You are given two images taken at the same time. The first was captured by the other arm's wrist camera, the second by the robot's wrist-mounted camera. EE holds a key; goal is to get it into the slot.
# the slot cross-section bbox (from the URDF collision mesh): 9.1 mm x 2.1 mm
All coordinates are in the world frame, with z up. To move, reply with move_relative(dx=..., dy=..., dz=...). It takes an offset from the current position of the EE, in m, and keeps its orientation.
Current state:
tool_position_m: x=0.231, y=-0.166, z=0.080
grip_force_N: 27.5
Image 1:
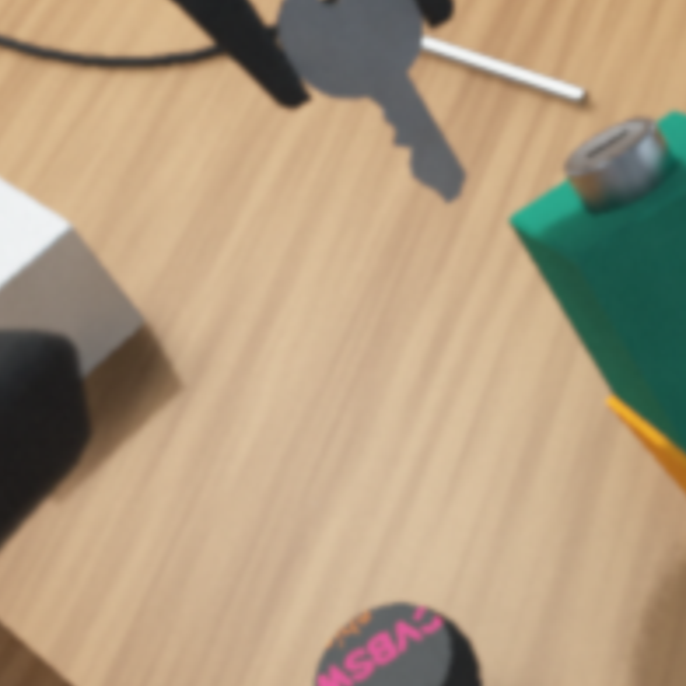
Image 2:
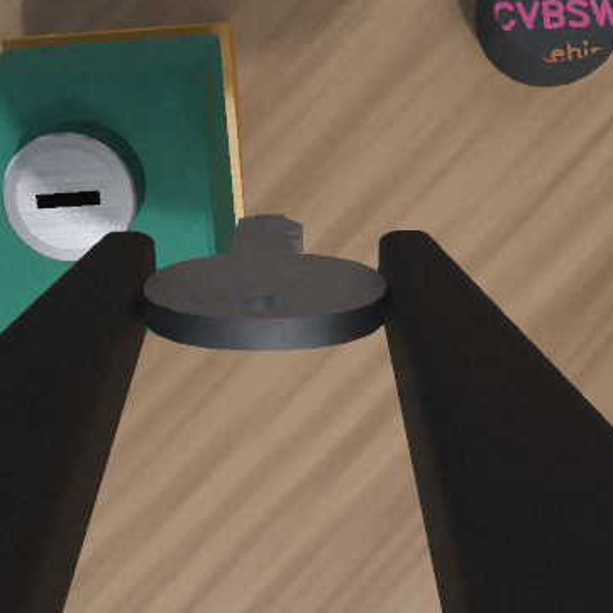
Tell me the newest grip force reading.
27.5 N
